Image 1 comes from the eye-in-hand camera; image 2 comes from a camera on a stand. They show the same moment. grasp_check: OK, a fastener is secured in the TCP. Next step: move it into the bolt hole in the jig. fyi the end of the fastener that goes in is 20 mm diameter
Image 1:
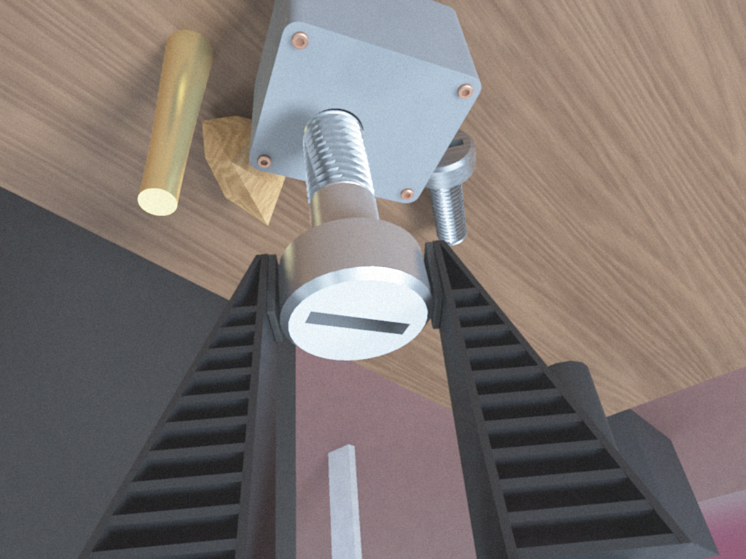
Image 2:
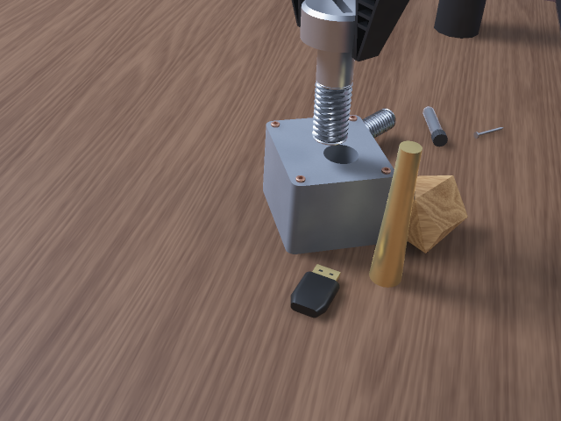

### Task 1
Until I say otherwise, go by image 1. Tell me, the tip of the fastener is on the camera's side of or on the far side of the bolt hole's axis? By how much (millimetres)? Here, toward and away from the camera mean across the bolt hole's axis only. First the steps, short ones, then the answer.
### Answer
Image 1: leading end at [332, 134], bolt hole at [335, 132]
Image 2: leading end at [329, 137], bolt hole at [341, 154]
Let g be the gap along the axis, d the offset away from image 1's camera, and s the offset to the right in image 1
s ≈ -0.9 mm
In image 1 it looks 0.6 mm out along the axis: 0.6 g + 0.8 d = 0.6
In image 2 it looks 8.5 mm out along the axis: 0.84 g + 0.37 d + 0.39 s = 8.5
Solving: g = 15.2 mm, d = -10.7 mm
Answer: 10.7 mm to the camera's side
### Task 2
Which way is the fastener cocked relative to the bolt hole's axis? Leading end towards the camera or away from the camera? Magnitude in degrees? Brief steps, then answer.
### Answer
If it were straight, the fastener would be seen about 37° from end-on
It's seen about 37° from end-on
Its tail end leans 37 - 37 = 0°
Answer: 0°
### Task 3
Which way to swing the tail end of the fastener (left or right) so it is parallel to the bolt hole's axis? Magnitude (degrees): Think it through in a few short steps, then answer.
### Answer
Leading end at [332, 134]
50 mm back along its center line: [348, 247]
If it were straight, that would be at [340, 249]
The difference has a component of 8.1 px right
At about 3.69 px/mm, that's 8.1 / 3.69 = 2.2 mm
Its tail end leans asin(2.2 / 50) = 3° that way, so its leading end points left
Answer: 3° left
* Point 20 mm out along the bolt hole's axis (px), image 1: [337, 169]
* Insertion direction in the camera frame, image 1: [-0.08, -0.78, 0.62]
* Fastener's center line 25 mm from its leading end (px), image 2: [333, 96]
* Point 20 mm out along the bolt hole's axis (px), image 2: [344, 123]
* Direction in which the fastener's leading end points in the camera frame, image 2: [-0.03, 0.81, 0.58]
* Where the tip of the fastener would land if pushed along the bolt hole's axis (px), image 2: [327, 160]
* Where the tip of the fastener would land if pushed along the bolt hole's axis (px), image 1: [330, 106]
